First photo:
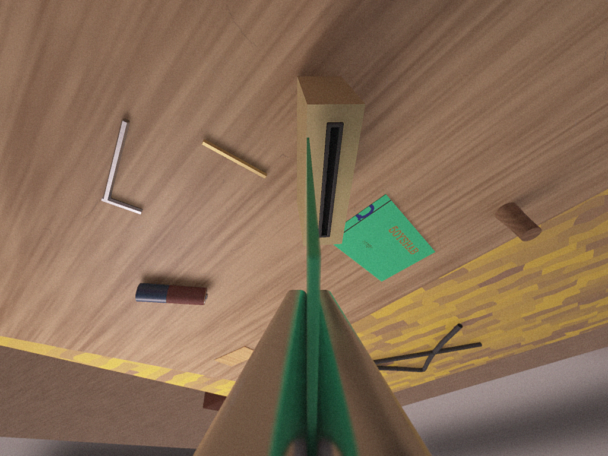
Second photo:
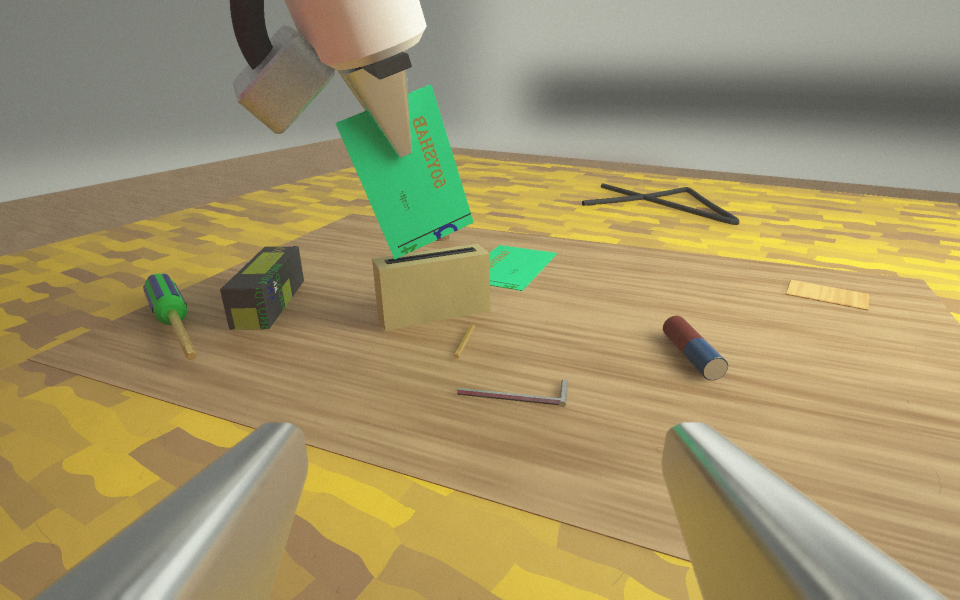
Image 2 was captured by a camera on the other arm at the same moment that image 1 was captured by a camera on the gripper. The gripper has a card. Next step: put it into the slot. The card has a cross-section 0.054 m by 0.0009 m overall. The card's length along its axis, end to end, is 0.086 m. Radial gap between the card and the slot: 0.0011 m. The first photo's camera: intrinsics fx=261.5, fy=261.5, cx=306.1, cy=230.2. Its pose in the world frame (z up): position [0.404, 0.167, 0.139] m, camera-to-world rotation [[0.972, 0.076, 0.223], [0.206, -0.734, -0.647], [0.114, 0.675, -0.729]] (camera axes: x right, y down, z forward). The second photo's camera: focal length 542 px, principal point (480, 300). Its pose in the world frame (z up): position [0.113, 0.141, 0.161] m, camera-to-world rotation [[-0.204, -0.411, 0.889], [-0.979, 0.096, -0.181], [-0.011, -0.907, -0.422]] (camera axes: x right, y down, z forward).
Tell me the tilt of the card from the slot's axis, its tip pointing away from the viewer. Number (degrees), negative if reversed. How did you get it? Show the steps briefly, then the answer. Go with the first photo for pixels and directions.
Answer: If it were straight, the card would be seen about 38° from end-on
It's seen about 19° from end-on
Its rear end leans 38 - 19 = 19° toward the viewer, so its tip points away from the viewer
Answer: 19
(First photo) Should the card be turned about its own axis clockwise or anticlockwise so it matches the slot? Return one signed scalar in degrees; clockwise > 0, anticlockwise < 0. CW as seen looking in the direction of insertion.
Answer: 1
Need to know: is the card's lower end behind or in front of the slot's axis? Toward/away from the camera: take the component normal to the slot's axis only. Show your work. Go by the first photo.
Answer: The first photo: tip at (307, 207), slot at (328, 190)
The second photo: tip at (434, 240), slot at (431, 254)
Let g be the gap along the axis, d the offset away from the first photo's camera, and s the offset to the right in the first photo
s ≈ -10.5 mm
In the first photo it looks 3.8 mm out along the axis: 0.59 g + 0.81 d + 0.06 s = 3.8
In the second photo it looks 8.2 mm out along the axis: 0.94 g + 0.18 d + 0.29 s = 8.2
Solving: g = 12.7 mm, d = -3.8 mm
Answer: in front
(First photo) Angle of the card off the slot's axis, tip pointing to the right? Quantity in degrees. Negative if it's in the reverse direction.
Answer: 2
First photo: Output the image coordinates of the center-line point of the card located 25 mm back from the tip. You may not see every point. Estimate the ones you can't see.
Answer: (308, 233)
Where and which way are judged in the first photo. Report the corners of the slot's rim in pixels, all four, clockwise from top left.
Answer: (331, 128), (339, 127), (327, 235), (321, 235)
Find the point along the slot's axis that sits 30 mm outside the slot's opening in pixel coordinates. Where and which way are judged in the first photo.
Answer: (343, 236)
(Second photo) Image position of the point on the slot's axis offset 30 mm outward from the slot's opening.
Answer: (429, 208)
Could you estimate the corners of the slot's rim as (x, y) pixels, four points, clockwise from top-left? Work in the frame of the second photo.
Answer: (387, 260), (471, 247), (473, 249), (388, 261)
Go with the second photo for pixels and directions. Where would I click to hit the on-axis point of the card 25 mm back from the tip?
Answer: (421, 205)
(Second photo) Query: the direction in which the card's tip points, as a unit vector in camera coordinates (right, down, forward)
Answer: [0.25, 0.76, 0.60]
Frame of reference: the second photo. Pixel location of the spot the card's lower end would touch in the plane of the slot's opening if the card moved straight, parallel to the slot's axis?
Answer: (435, 260)
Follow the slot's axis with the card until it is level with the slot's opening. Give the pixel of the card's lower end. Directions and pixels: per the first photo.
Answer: (304, 189)
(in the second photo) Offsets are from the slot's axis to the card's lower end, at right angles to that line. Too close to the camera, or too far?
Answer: Too close.
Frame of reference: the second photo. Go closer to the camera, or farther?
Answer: Farther.
